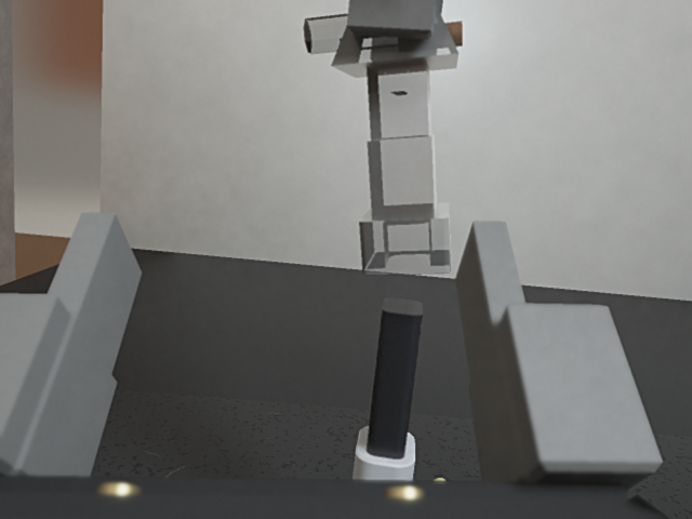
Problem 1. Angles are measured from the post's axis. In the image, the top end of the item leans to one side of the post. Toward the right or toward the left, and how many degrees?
Toward the left, 9°
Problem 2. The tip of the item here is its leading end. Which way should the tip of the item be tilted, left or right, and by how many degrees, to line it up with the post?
Left, 9 degrees
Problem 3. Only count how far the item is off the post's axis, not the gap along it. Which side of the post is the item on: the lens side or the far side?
the lens side
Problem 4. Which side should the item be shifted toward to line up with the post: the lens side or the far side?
the far side
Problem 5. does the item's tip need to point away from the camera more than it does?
no
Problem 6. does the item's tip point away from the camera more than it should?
yes
